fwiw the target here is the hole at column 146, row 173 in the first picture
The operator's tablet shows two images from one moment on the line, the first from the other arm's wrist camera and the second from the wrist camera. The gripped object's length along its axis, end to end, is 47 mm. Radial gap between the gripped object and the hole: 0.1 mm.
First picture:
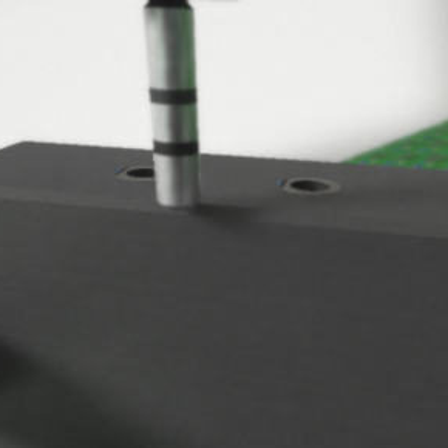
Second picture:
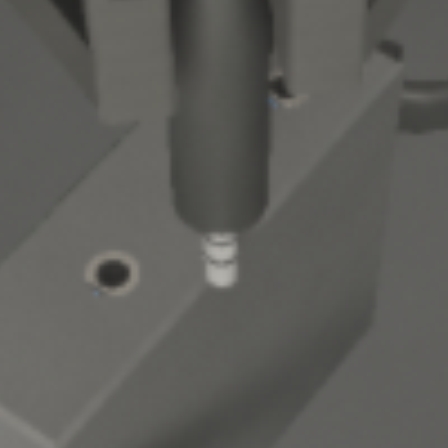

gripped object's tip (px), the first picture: x=179, y=206
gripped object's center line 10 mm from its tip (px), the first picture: x=171, y=66
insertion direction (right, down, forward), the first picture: [-0.02, 0.85, 0.53]
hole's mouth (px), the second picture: x=112, y=273
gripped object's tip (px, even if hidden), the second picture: x=222, y=275
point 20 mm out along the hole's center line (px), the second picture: x=99, y=157
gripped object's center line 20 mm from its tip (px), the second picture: x=219, y=159
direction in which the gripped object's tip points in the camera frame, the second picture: [-0.01, 0.52, 0.85]
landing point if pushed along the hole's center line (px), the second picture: x=222, y=276
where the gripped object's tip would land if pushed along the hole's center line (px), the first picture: x=179, y=207
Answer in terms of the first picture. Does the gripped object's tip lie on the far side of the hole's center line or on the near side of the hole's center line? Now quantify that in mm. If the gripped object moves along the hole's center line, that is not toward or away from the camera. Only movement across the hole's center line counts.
11.3 mm to the near side
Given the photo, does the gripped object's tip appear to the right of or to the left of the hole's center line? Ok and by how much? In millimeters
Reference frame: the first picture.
2.7 mm right
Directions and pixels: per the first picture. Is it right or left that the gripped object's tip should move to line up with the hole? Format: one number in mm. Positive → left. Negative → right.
2.7
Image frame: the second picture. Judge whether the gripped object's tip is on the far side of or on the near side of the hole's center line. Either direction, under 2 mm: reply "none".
none
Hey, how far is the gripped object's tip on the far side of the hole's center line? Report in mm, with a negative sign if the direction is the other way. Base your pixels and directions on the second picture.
-1.2
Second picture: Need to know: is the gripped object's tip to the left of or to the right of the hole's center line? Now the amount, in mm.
11.5 mm right
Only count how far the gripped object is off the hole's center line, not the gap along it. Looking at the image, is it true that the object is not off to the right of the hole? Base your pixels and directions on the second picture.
No
